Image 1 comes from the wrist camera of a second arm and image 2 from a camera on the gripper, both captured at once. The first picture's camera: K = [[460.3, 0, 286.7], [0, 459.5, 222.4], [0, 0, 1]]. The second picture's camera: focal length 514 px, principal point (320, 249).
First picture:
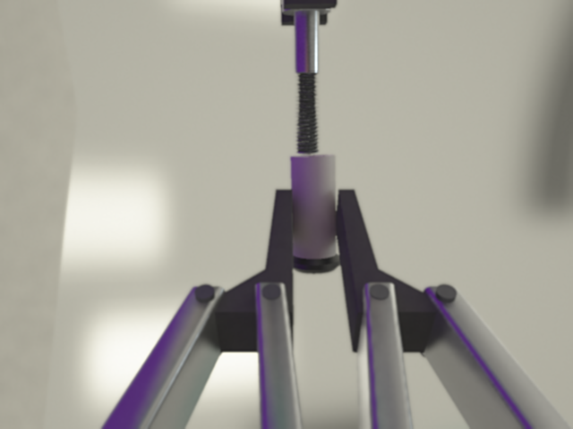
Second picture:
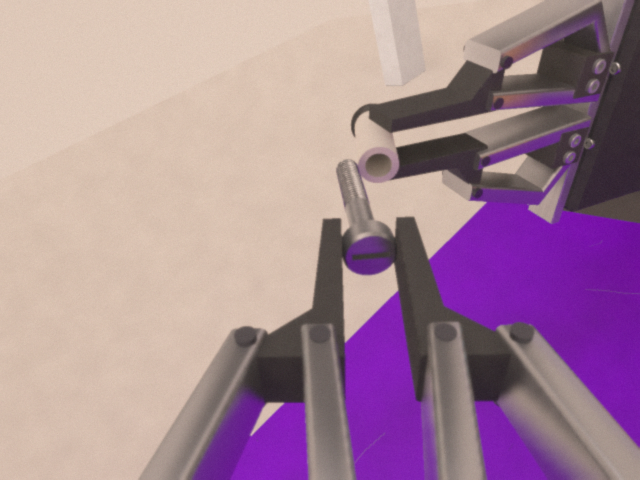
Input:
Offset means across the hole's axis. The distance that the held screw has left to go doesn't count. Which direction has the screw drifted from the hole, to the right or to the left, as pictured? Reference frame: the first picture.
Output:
It has drifted to the left.
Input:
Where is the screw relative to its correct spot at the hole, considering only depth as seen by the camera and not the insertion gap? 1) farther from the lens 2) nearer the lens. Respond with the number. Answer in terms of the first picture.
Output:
1
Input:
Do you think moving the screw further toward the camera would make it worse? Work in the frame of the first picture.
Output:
No
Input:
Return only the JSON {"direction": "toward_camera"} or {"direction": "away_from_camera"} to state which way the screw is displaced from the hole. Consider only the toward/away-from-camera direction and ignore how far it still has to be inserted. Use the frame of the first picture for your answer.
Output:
{"direction": "away_from_camera"}
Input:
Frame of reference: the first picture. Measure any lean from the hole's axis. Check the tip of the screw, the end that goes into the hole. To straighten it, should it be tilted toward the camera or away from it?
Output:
Toward the camera
